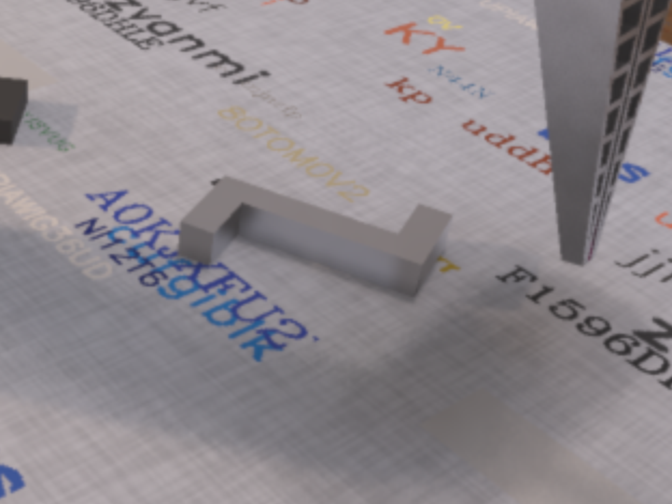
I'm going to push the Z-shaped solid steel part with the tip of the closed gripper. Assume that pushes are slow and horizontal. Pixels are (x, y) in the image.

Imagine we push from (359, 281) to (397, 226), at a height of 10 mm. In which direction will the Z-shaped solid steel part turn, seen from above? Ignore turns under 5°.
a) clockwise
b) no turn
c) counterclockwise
c
